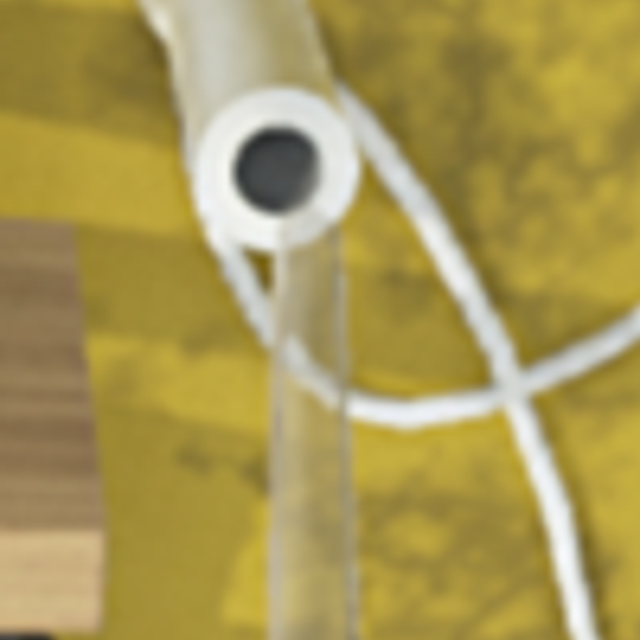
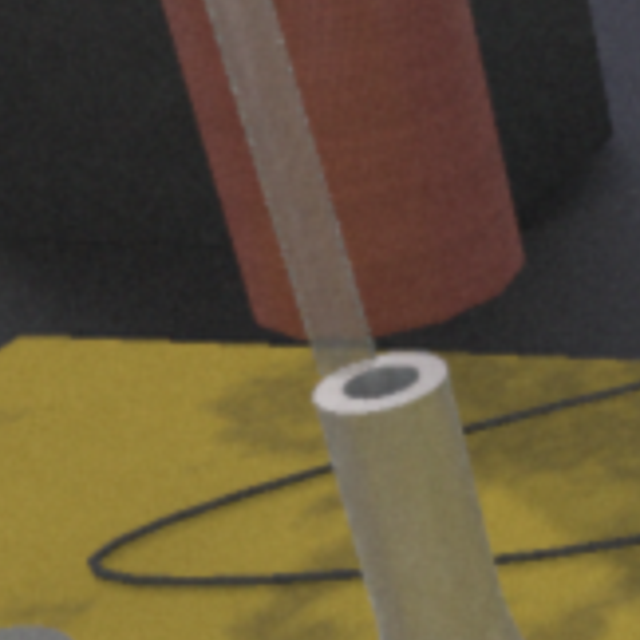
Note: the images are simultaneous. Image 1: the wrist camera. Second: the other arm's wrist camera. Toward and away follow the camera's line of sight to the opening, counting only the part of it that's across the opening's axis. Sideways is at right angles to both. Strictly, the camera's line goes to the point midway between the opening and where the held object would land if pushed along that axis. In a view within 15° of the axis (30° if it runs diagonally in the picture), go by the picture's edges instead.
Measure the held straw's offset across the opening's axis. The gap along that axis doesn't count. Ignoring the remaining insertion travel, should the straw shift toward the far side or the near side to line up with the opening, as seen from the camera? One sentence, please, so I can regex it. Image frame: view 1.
It should shift toward the near side.
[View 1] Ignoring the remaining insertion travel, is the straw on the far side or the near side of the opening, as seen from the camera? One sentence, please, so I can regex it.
It is on the far side.
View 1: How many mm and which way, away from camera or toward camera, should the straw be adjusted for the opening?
4.5 mm toward the camera.
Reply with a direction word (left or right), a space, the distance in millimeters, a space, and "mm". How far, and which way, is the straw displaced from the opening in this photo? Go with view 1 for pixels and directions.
right 0.9 mm
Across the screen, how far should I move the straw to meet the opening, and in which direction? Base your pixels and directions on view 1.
0.9 mm to the left
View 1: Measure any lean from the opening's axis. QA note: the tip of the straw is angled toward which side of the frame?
Right
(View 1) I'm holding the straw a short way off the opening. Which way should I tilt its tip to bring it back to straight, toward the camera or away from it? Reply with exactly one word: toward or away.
toward
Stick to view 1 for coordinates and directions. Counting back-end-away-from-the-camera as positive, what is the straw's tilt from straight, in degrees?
-4 degrees
